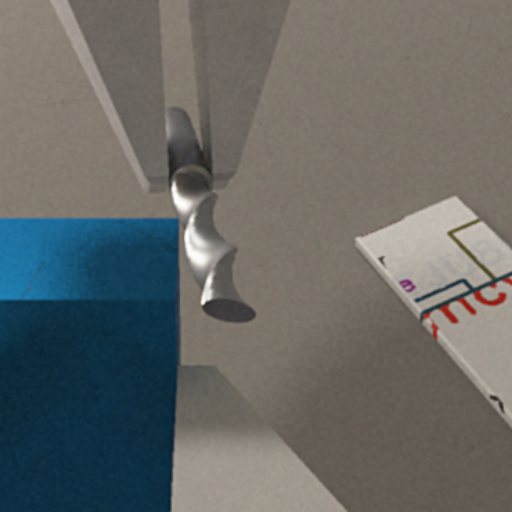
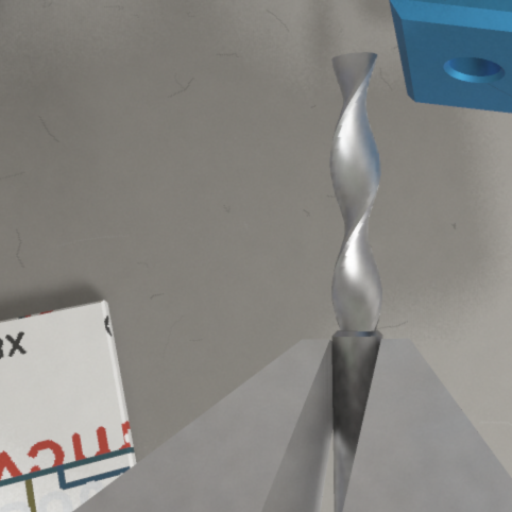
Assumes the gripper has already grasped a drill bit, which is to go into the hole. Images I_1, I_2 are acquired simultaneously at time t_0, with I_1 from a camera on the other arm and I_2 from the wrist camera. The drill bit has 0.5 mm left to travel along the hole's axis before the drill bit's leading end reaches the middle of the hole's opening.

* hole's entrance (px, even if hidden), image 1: (91, 319)
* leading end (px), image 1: (229, 310)
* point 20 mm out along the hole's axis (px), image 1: (106, 241)
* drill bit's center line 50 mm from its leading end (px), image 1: (183, 160)
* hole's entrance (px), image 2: (474, 70)
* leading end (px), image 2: (354, 57)
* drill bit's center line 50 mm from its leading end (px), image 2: (358, 414)
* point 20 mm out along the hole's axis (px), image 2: (458, 210)
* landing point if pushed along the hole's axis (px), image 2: (354, 54)
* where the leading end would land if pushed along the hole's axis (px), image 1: (229, 313)
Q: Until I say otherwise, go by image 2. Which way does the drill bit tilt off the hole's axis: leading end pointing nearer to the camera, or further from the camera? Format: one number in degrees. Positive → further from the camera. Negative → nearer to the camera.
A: -1
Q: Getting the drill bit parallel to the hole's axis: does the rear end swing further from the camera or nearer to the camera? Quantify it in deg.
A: nearer, 1°
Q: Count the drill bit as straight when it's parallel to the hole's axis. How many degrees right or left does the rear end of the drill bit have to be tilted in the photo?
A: 7° left.
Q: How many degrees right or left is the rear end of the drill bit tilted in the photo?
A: 7° right.
